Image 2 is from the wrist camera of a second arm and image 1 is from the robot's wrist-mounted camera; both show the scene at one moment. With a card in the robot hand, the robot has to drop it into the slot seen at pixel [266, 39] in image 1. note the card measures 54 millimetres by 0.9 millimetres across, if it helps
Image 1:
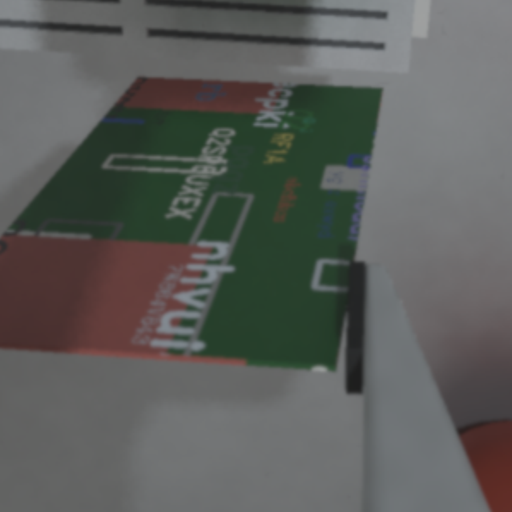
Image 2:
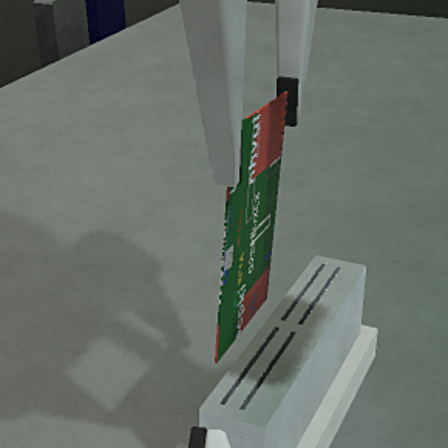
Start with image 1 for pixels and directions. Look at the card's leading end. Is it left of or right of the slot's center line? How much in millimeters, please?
1.2 mm right
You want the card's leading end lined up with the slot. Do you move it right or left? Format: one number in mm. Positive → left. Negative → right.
1.2
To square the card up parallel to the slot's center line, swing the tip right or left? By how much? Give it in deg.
5° left
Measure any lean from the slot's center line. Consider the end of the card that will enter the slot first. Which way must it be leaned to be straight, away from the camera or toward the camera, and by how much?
Toward the camera, 2°
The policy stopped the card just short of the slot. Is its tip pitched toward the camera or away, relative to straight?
Its tip is pitched away from the camera.
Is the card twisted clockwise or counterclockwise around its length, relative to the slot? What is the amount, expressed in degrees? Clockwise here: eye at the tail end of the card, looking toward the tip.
3° counterclockwise
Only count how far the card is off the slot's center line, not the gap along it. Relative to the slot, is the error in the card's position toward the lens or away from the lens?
Away from the lens
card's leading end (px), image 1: (259, 83)
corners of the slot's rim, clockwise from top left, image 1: (150, 29), (381, 43), (381, 50), (150, 36)
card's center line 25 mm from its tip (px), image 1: (233, 135)
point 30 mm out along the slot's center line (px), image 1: (249, 99)
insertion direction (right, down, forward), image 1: [0.00, -0.48, 0.88]
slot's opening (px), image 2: (251, 362)
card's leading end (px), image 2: (242, 328)
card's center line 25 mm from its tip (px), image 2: (247, 270)
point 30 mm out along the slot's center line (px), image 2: (252, 297)
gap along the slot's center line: 15.3 mm
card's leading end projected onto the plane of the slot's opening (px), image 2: (242, 360)
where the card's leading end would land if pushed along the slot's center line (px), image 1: (267, 54)
